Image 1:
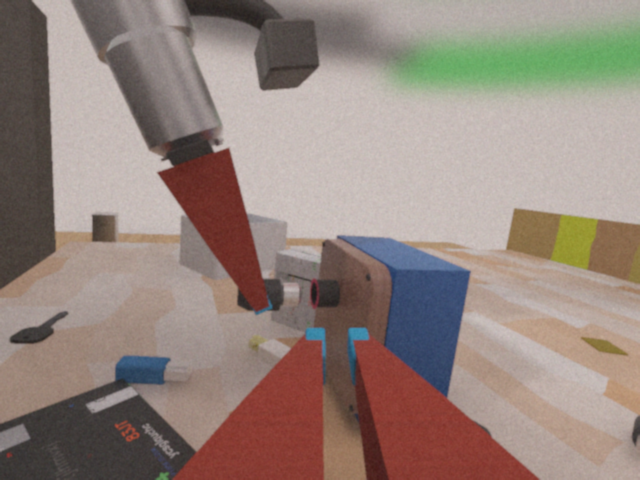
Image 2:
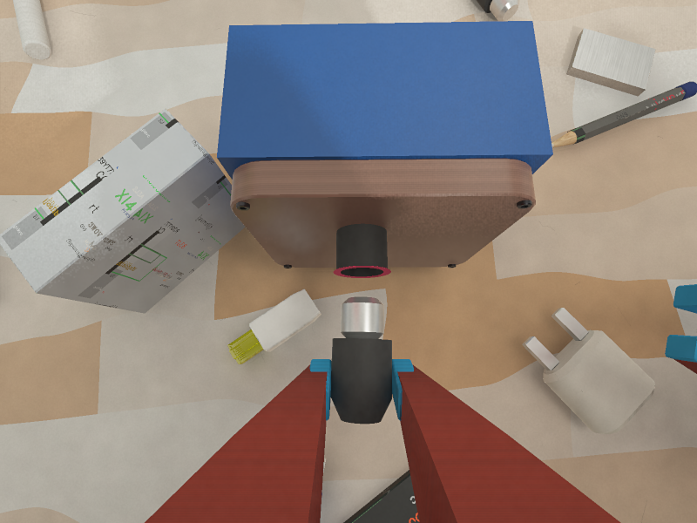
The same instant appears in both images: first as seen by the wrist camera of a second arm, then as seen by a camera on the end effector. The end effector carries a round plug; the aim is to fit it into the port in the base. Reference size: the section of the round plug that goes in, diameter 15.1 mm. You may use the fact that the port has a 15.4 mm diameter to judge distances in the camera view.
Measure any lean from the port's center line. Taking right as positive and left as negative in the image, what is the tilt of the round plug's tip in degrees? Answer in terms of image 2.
2°
